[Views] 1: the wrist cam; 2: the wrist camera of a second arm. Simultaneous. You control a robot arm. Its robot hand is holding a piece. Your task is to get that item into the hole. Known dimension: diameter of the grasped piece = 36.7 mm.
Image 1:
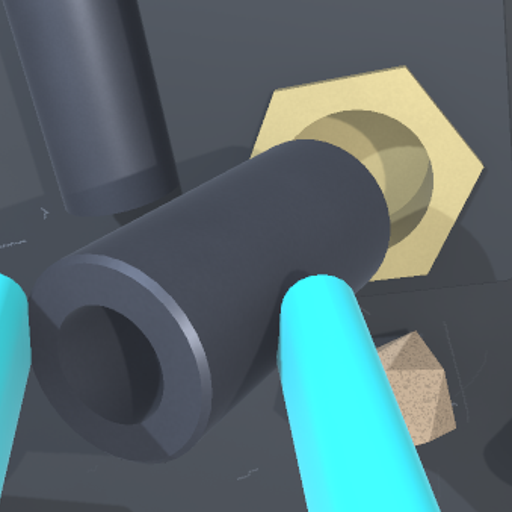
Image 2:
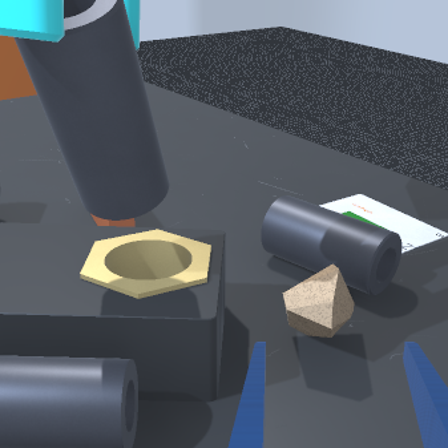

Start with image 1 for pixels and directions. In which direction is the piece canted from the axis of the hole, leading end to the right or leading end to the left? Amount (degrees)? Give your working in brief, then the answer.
Leading end at (310, 221)
50 mm back along its center line: (191, 306)
If it were straight, that would be at (289, 333)
The difference has a component of 101.2 px to the left
At about 5.67 px/mm, that's 101.2 / 5.67 = 17.8 mm
Its rear end leans asin(17.8 / 50) = 21° that way, so its leading end points to the right
So: right, 21°

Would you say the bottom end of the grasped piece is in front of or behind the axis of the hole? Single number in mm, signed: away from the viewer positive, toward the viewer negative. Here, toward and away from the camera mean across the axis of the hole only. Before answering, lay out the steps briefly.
Image 1: leading end at (310, 221), hole at (353, 186)
Image 2: leading end at (125, 188), hole at (148, 258)
Let g be the gap along the axis, d the offset away from image 1's camera, and s the offset to the right in image 1
s ≈ -8.9 mm
In image 1 it looks 8.1 mm out along the axis: 0.35 g + 0.94 d + 0.05 s = 8.1
In image 2 it looks 28.8 mm out along the axis: 0.89 g - 0.19 d + 0.41 s = 28.8
Solving: g = 35.6 mm, d = -4.2 mm
So: -4.2

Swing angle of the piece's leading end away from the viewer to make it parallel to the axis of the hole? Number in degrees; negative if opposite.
-1

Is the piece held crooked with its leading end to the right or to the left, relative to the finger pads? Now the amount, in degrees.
right, 33°

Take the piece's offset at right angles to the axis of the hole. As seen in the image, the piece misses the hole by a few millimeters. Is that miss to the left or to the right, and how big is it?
To the left, 8.9 mm

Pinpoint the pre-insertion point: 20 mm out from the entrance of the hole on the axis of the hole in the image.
(350, 216)

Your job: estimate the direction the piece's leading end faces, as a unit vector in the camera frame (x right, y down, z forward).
[0.55, -0.40, 0.73]

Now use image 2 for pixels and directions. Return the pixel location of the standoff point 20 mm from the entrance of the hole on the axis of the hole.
(145, 217)

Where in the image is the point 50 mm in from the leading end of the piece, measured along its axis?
(87, 76)

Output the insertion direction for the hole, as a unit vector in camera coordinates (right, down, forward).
[-0.05, 0.81, 0.59]

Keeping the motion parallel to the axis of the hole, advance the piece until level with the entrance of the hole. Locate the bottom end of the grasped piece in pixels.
(132, 266)

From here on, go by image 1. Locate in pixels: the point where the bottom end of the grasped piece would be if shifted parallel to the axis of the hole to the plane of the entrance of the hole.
(320, 168)
